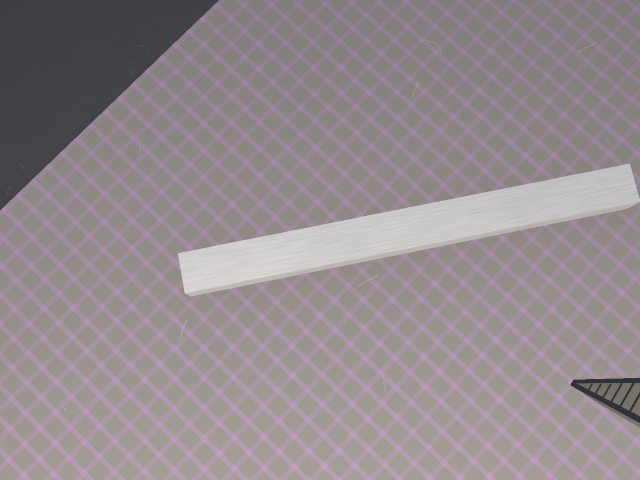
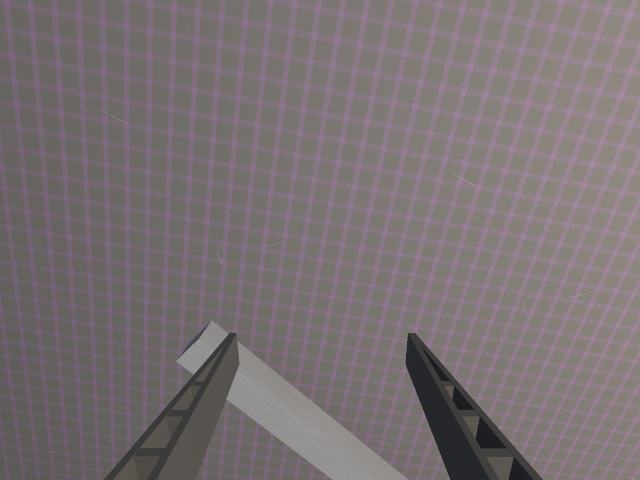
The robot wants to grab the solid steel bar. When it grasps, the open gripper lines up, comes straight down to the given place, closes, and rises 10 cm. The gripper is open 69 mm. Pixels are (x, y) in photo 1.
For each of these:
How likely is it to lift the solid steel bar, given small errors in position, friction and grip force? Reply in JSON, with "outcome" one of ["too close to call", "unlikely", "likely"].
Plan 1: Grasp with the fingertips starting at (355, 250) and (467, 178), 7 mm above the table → {"outcome": "unlikely"}
